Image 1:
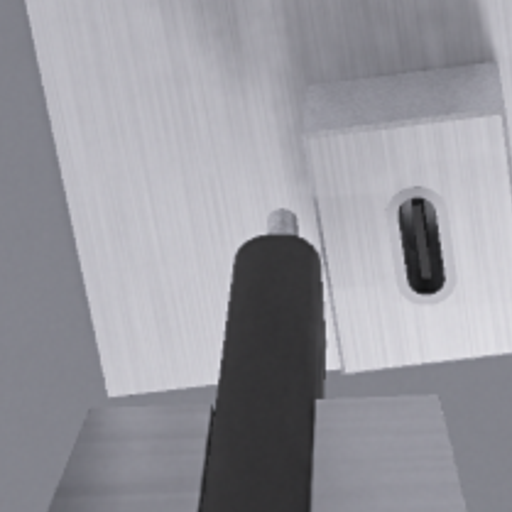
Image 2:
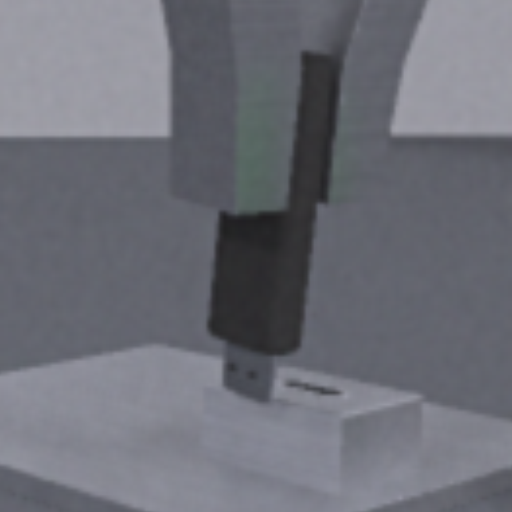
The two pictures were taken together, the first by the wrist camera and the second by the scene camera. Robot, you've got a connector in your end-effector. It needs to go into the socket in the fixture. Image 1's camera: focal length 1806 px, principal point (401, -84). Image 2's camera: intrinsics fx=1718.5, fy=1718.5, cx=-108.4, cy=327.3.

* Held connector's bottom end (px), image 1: (284, 251)
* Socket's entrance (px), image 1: (421, 246)
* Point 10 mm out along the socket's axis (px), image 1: (423, 308)
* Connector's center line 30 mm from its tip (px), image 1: (264, 503)
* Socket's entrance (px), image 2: (311, 388)
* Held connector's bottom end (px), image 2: (247, 395)
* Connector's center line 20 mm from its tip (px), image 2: (263, 240)
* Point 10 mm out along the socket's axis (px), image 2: (315, 312)
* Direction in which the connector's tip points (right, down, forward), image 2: [-0.05, 0.96, 0.27]
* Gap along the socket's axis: 0.5 mm
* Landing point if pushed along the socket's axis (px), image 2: (246, 399)
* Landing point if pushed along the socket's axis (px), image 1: (285, 248)

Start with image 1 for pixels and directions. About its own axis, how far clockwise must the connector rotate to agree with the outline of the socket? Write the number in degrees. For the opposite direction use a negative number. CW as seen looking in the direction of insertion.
-6

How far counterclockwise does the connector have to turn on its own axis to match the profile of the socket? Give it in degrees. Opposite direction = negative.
6

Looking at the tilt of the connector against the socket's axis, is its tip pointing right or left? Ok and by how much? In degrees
Left, 1°

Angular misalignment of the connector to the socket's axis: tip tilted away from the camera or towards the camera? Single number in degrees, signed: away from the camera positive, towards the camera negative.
-5

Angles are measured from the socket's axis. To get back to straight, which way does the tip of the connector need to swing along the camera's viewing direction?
Away from the camera

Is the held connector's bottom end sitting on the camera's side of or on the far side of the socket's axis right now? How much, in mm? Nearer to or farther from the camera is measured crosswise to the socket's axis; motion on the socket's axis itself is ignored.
Far side, 0.6 mm
